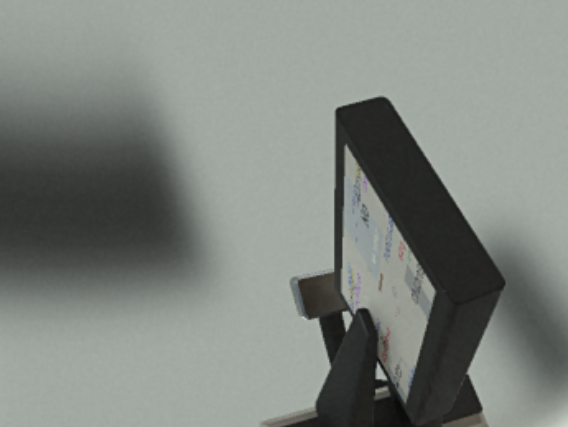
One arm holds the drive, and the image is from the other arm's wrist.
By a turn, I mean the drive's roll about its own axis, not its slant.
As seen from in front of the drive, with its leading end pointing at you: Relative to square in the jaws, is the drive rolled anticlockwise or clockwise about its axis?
Anticlockwise
